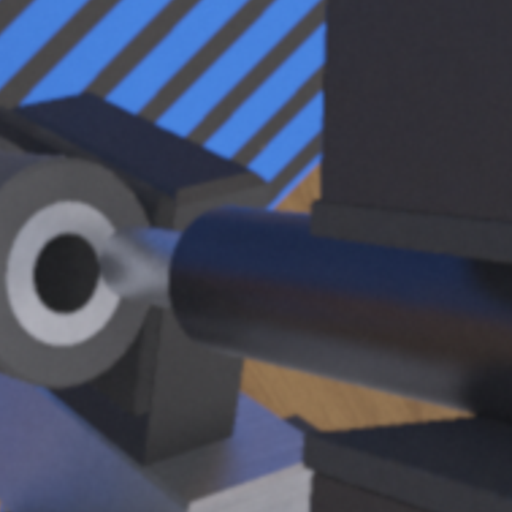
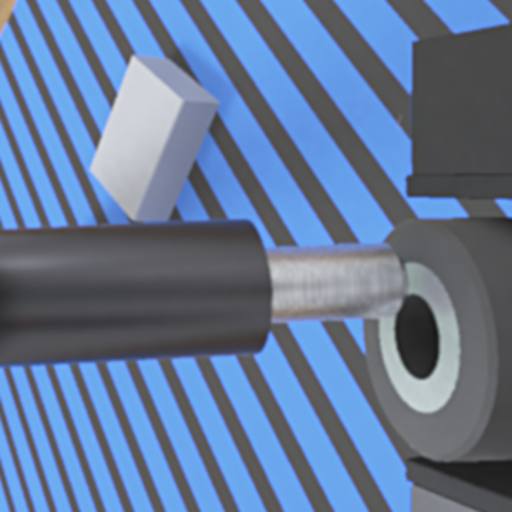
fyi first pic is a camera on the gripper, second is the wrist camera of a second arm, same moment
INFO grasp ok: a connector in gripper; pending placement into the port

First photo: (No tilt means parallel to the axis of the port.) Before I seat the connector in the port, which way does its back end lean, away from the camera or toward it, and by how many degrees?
Toward the camera, by 2 degrees.

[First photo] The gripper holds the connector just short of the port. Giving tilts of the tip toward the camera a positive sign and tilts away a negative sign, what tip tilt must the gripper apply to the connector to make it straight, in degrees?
+2°

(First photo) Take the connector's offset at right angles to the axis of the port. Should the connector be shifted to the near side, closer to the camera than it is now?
Yes

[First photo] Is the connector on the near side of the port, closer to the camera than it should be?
No
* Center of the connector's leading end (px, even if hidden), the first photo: (123, 261)
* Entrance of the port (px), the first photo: (66, 273)
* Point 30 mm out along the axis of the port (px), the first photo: (414, 349)
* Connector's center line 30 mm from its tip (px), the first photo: (476, 321)
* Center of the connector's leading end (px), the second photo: (395, 279)
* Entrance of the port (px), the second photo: (416, 336)
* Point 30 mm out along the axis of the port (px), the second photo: (10, 344)
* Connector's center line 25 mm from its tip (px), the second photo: (58, 294)
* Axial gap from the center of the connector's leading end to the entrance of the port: 1.5 mm
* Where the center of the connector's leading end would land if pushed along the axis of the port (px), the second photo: (414, 278)
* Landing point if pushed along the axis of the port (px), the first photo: (110, 258)
